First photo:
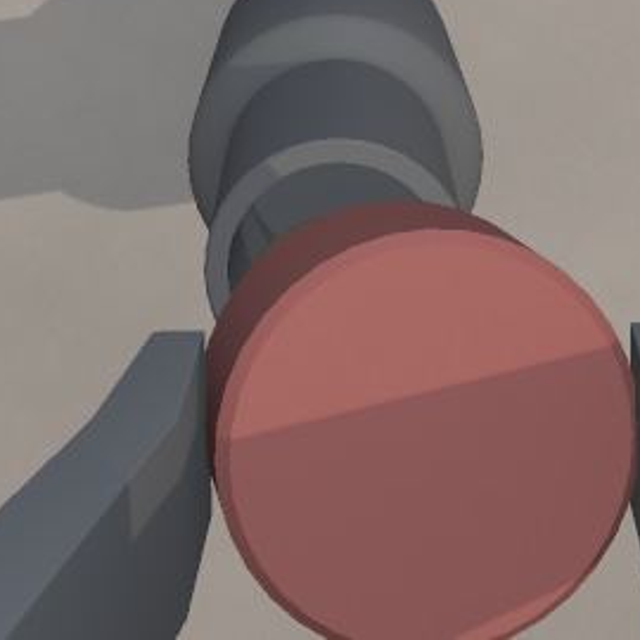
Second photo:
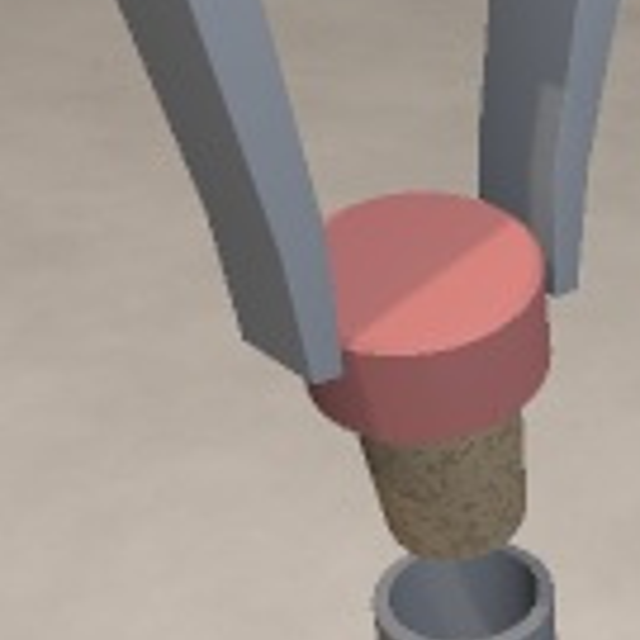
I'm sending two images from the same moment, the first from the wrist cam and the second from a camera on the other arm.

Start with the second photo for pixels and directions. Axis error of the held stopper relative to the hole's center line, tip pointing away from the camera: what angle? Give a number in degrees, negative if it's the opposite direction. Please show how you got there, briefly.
Tip at (456, 508)
30 mm back along its center line: (428, 358)
If it were straight, that would be at (441, 335)
The difference has a component of 19.4 px toward the camera
At about 3.72 px/mm, that's 19.4 / 3.72 = 5.2 mm
Its tail end leans asin(5.2 / 30) = 10° that way, so its tip points away from the camera
Answer: 10
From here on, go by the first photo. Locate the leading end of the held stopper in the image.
(339, 320)
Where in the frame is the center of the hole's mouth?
(338, 270)
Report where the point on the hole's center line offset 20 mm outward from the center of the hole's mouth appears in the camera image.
(339, 330)
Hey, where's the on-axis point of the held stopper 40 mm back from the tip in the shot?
(419, 428)
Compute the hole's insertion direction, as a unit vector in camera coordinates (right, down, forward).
[-0.04, -0.15, 0.99]
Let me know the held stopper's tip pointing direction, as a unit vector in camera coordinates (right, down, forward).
[-0.19, -0.04, 0.98]
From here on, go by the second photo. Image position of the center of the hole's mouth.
(464, 591)
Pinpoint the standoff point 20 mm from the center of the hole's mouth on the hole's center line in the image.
(455, 491)
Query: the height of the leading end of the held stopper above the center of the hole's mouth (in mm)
16.8 mm
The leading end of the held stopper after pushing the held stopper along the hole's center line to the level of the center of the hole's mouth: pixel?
(464, 591)
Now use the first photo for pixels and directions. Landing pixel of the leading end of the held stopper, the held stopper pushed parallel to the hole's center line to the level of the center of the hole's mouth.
(338, 270)
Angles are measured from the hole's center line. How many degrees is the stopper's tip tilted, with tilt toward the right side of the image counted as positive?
-9°
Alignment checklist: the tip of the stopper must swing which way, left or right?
right
